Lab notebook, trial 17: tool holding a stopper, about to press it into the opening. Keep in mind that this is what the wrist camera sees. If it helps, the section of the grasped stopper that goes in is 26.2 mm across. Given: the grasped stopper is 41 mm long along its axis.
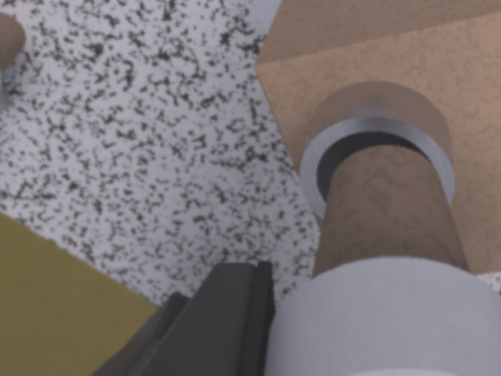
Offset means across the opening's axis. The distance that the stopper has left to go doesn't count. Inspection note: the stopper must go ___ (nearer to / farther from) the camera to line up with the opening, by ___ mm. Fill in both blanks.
Farther from, 12.0 mm
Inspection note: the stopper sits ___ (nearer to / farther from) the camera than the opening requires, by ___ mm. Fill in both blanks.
Nearer to, 12.0 mm
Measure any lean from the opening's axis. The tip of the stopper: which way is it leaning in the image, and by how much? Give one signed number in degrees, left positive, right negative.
5°
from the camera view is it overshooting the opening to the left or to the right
to the right
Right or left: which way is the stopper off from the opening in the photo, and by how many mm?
Right, 2.0 mm
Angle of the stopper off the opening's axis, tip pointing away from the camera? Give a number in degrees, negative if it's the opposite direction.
-3
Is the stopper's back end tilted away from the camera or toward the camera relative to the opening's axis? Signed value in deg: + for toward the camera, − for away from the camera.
-3
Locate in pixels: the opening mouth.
(376,181)
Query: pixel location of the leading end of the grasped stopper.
(385,188)
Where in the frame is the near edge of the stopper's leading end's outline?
(388,145)
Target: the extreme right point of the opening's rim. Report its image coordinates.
(437,187)
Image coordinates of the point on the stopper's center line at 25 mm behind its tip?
(393,331)
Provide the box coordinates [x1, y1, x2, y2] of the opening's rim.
[316, 131, 437, 229]
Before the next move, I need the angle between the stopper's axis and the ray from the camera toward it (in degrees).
49°
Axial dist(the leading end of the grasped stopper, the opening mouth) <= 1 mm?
No
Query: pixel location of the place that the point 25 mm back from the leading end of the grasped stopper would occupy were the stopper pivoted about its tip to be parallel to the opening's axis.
(378,324)
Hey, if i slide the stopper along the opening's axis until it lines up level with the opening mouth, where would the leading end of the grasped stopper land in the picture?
(388,136)
